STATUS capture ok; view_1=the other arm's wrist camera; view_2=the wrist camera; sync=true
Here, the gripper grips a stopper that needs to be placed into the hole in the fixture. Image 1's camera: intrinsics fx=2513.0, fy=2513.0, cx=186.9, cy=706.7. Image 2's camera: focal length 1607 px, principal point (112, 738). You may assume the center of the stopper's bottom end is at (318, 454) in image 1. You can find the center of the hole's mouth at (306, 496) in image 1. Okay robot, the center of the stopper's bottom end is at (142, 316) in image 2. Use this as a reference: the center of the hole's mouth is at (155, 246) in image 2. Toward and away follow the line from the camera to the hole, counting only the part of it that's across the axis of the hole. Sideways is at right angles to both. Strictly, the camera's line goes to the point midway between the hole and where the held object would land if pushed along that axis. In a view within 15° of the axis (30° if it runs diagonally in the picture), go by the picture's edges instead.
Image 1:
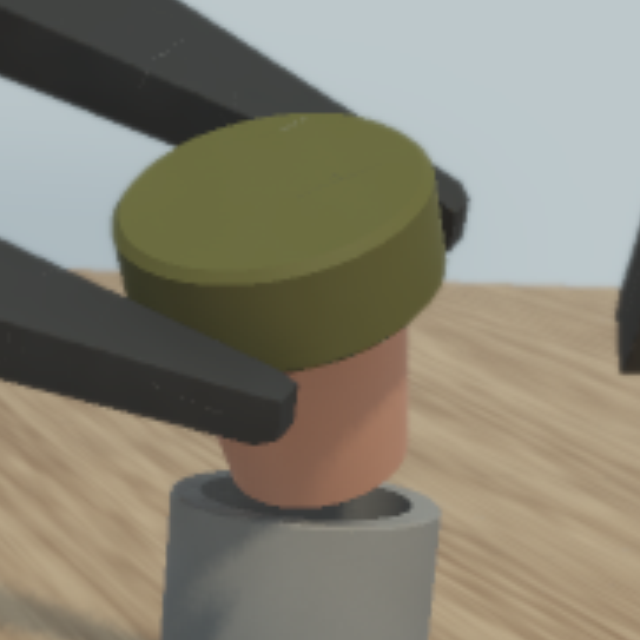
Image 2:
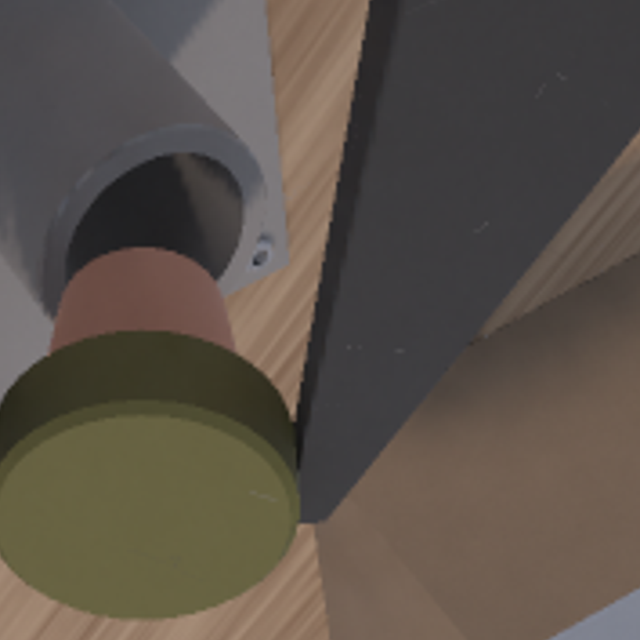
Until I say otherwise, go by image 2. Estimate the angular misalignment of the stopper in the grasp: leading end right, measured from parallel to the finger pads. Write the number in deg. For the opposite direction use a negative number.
0
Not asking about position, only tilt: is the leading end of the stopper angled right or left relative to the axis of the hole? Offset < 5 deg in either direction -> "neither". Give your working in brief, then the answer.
Leading end at (142, 316)
30 mm back along its center line: (142, 512)
If it were straight, that would be at (275, 486)
The difference has a component of 118.2 px left
At about 9.83 px/mm, that's 118.2 / 9.83 = 12.0 mm
Its back end leans asin(12.0 / 30) = 24° that way, so its leading end points right
Answer: right
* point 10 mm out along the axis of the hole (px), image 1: (313, 405)
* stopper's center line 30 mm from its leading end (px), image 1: (272, 204)
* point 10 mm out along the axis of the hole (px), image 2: (197, 297)
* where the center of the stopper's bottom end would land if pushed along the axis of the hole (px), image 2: (119, 286)
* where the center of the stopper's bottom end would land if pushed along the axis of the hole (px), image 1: (314, 508)
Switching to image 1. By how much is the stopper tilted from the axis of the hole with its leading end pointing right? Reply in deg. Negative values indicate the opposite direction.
13
